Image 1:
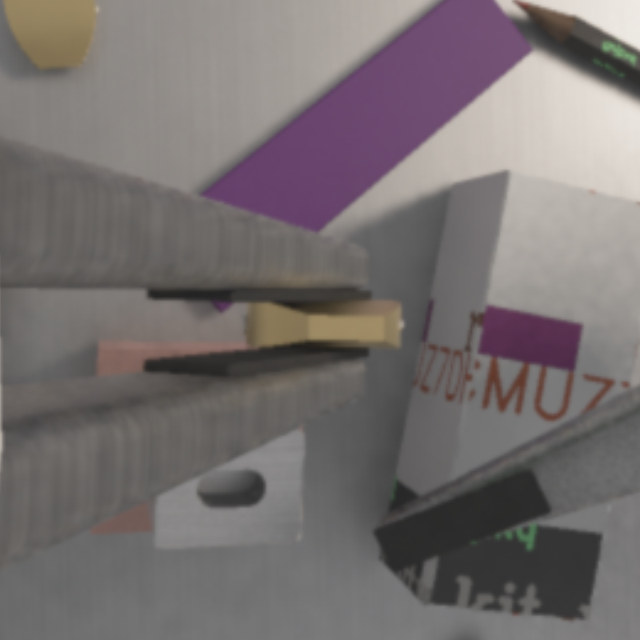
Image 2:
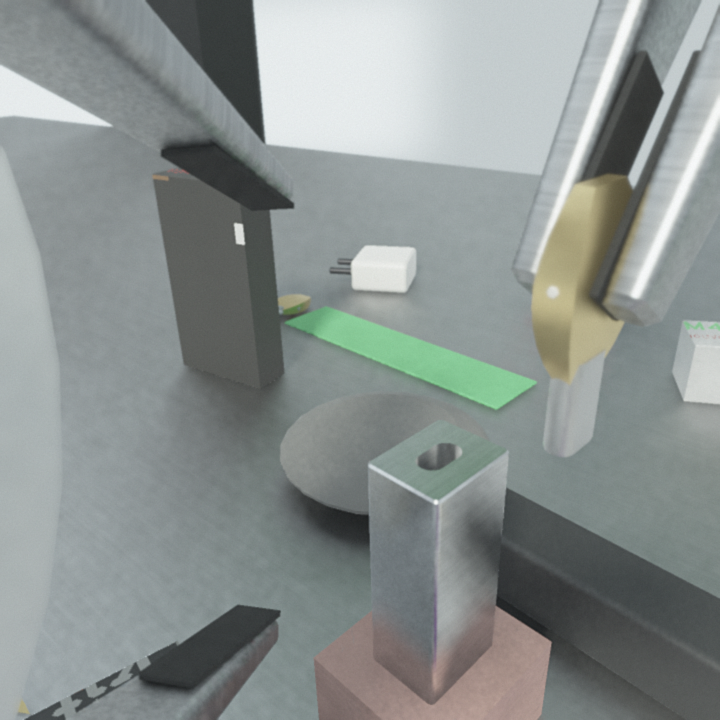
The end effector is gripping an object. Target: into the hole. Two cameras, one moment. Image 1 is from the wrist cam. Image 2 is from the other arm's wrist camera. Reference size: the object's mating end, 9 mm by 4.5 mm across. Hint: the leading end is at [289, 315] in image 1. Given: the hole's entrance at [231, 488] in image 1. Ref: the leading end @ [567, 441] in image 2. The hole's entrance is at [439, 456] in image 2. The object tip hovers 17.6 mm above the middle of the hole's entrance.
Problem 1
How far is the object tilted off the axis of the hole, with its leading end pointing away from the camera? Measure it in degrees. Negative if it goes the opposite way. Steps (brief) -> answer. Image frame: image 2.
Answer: Leading end at [567, 441]
30 mm back along its center line: [594, 235]
If it were straight, that would be at [594, 235]
The difference has a component of 0.0 px away from the camera
At about 2.35 px/mm, that's 0.0 / 2.35 = 0.0 mm
Its rear end leans asin(0.0 / 30) = 0° that way
=> 0

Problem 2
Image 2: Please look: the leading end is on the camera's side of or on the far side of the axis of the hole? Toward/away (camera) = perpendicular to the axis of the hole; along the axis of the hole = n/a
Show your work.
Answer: Image 2: leading end at [567, 441], hole at [439, 456]
Image 1: leading end at [289, 315], hole at [231, 488]
Let g be the gap along the axis, d the offset away from image 2's camera, and s the offset to the right in image 2
s ≈ 20.0 mm
In image 2 it looks 2.9 mm out along the axis: 0.82 g + 0.57 d - 0.06 s = 2.9
In image 1 it looks 18.2 mm across the axis (right is positive): -1.0 d - 0.01 s = 18.2
Solving: g = 17.8 mm, d = -18.4 mm
=> Camera's side

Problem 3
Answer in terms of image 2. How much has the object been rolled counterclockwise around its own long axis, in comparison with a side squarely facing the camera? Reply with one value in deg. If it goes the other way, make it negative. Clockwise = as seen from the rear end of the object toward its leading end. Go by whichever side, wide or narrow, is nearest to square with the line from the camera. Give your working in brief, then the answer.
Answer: Across its leading end, its midline runs from [554, 436] to [581, 447]
Square to the camera, that would run from [551, 439] to [583, 444]
So it's rolled about 26° clockwise
=> -26

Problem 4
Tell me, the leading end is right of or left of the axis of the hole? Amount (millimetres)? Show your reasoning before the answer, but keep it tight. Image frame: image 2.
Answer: Leading end at [567, 441], hole at [439, 456]
Gap along the axis ≈ 17.6 mm
Pushed straight in, it lands at [554, 537]
Its miss has a component of 120.7 px right
Scale that way ≈ 6.03 px/mm
Offset = 120.7 / 6.03 = 20.0 mm
=> 20.0 mm right
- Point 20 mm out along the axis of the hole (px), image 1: [249, 517]
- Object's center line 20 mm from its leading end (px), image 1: [317, 321]
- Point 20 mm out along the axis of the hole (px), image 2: [441, 359]
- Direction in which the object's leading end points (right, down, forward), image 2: [0.03, 0.90, 0.44]
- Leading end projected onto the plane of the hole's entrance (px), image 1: [270, 310]

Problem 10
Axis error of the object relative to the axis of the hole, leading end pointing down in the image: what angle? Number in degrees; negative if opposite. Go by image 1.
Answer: 0
